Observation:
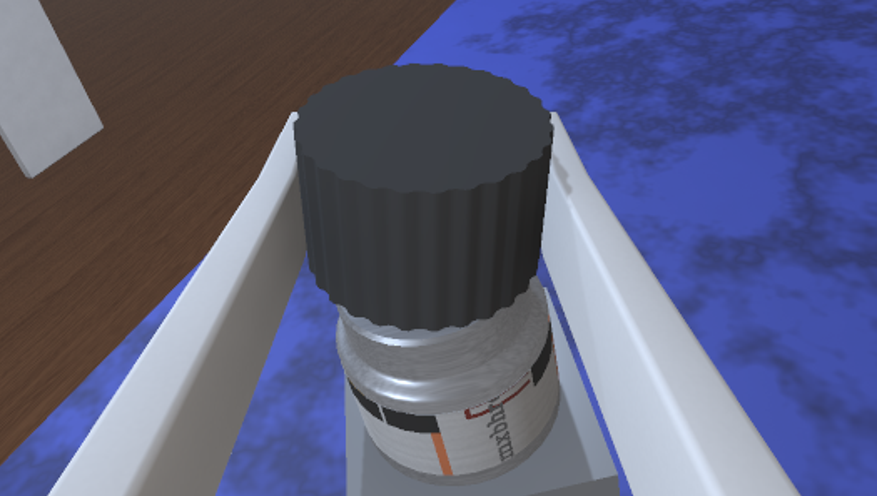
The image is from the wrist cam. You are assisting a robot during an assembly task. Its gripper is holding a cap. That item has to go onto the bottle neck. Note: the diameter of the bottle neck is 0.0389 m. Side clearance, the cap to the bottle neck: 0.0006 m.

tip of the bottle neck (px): [427, 267]
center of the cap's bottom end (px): [423, 245]
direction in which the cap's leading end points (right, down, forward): [0.00, 0.85, 0.53]
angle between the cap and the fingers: 90°
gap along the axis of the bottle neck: 5.8 mm
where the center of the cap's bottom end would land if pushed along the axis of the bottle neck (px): [429, 267]
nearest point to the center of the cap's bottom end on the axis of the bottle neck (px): [421, 246]
